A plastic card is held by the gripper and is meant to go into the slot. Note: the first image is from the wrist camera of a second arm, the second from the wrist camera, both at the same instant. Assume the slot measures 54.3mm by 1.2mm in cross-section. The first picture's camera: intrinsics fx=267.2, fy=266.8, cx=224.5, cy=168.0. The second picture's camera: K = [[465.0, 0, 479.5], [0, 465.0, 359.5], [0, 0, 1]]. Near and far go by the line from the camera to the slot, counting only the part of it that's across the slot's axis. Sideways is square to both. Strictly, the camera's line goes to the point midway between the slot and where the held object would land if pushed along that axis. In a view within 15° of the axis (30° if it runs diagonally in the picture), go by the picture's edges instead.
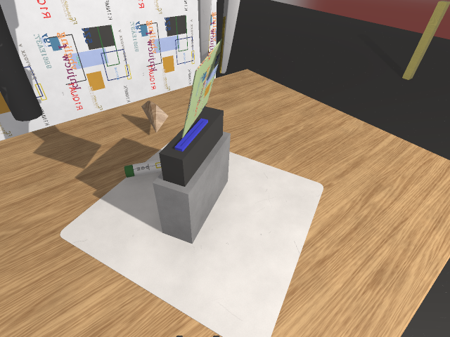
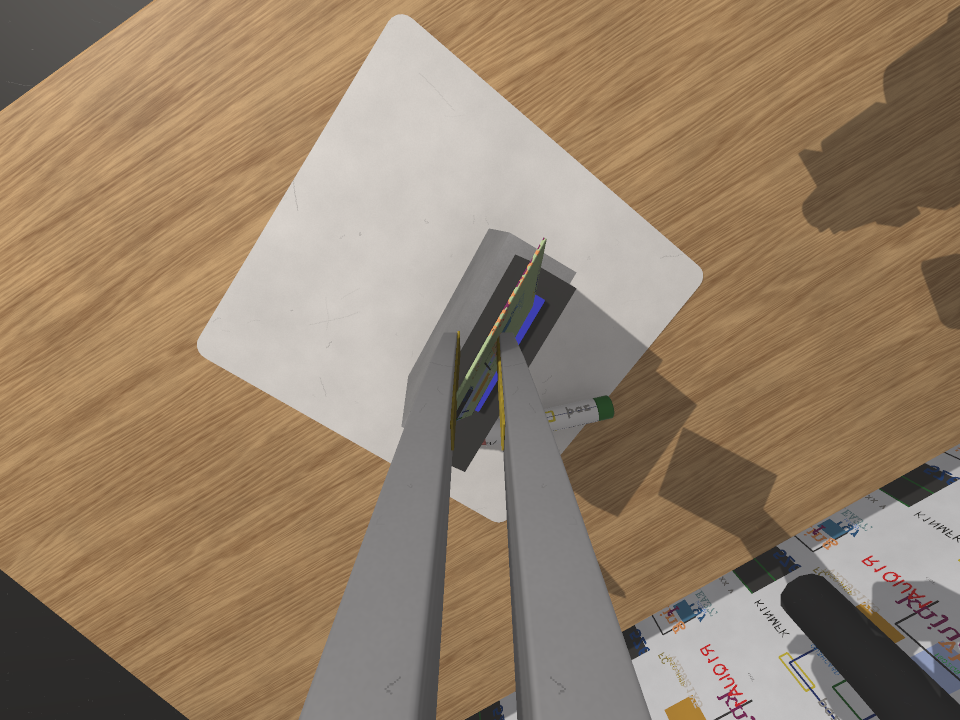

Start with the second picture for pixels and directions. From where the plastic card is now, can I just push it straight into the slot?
Not yet. Swing the plastic card's rear end 24° further from the camera, pivoting on its tip. Move the plastic card 1.7 mm to the right and 3.2 mm further from the camera. Then push it straight in.
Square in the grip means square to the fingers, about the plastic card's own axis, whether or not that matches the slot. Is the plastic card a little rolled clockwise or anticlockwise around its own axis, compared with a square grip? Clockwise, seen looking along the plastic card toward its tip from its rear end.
clockwise
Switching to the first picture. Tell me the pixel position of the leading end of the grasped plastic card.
(194, 120)
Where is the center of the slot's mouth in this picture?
(192, 132)
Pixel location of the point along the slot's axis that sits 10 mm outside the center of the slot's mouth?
(192, 124)
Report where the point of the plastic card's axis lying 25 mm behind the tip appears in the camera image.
(198, 104)
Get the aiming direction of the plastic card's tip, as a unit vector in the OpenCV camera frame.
[-0.25, 0.46, 0.85]
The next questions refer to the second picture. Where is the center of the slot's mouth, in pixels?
(502, 353)
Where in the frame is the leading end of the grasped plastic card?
(501, 359)
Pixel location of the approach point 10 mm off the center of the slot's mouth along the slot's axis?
(506, 359)
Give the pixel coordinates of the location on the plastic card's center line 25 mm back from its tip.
(500, 354)
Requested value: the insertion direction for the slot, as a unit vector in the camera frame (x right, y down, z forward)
[-0.10, -0.29, 0.95]
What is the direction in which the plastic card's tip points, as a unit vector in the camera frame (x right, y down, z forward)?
[0.07, 0.08, 0.99]
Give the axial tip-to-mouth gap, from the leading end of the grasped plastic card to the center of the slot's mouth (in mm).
16.4
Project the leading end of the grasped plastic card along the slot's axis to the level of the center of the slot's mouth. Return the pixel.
(496, 349)
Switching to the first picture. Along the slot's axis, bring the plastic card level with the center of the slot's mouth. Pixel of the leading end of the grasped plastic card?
(195, 133)
